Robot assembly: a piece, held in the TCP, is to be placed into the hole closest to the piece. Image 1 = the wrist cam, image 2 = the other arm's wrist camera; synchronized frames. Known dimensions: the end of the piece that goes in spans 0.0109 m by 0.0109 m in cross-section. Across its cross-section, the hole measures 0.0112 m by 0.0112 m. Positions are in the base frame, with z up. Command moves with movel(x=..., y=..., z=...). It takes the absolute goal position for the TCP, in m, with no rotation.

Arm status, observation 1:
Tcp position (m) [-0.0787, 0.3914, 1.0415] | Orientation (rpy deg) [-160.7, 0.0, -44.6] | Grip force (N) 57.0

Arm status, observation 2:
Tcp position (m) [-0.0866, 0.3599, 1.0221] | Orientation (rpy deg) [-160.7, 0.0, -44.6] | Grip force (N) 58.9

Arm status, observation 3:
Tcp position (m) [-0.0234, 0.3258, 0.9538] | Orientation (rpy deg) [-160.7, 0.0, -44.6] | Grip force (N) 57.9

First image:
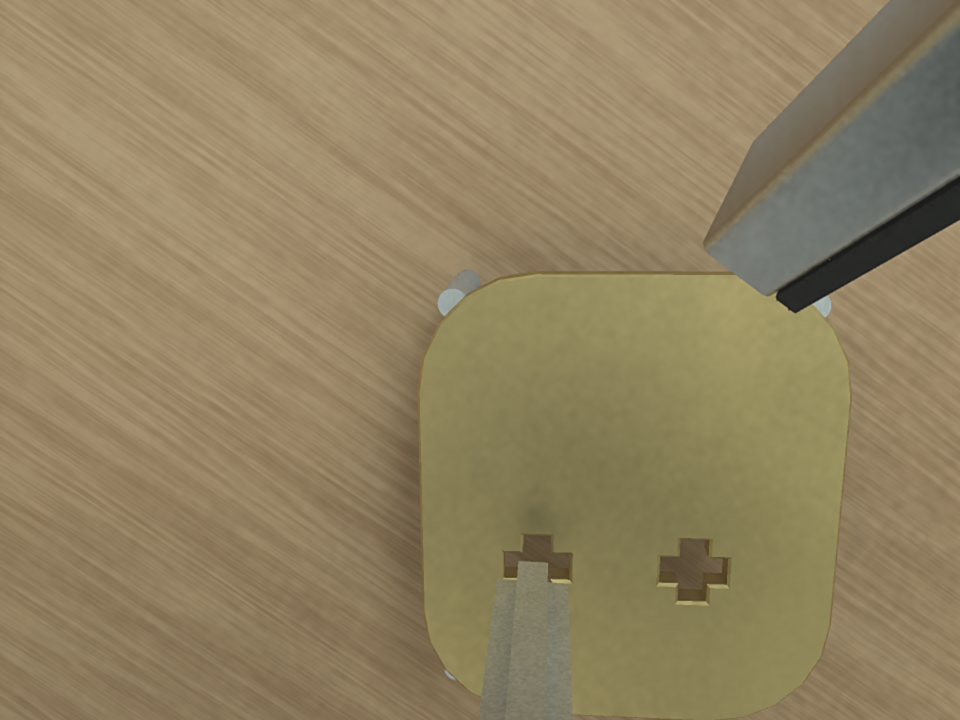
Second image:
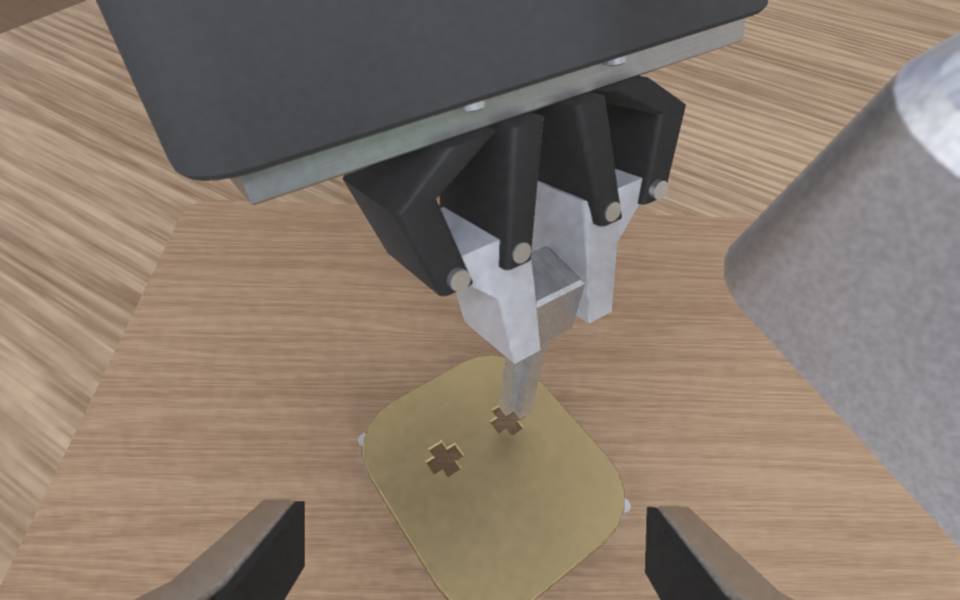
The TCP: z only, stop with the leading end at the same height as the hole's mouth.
movel(x=-0.0234, y=0.3258, z=0.9418)

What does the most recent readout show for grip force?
57.9 N

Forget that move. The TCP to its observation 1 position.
movel(x=-0.0787, y=0.3914, z=1.0415)
